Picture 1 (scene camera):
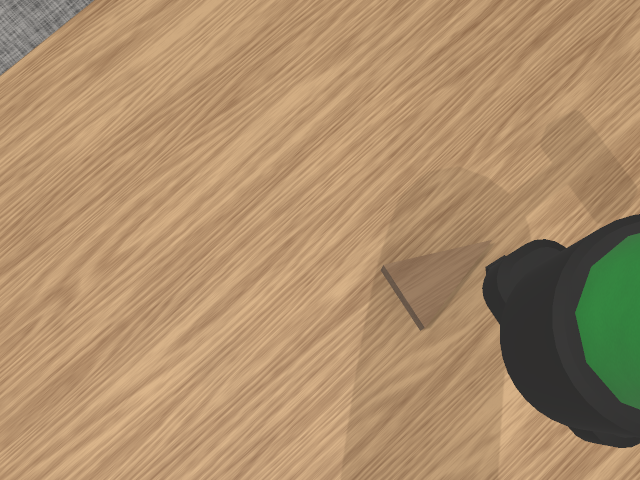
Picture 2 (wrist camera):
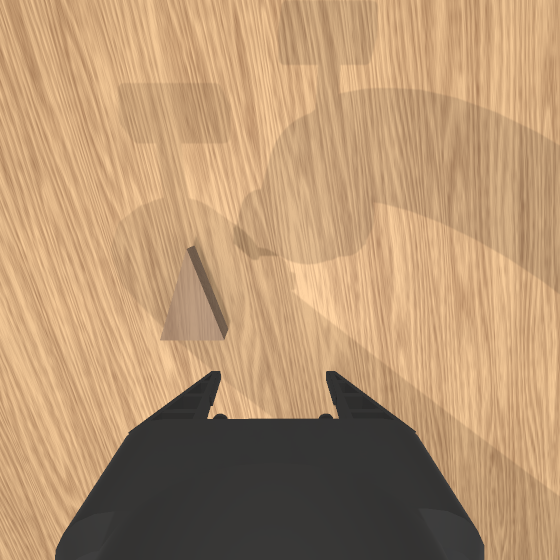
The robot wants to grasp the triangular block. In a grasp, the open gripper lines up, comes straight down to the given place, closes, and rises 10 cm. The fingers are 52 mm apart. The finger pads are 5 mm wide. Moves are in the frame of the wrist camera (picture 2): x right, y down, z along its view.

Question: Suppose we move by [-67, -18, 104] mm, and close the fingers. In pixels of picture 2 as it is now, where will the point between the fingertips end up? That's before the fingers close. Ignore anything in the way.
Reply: [194, 315]

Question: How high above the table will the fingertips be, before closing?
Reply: 15 mm

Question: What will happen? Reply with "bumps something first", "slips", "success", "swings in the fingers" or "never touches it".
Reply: success
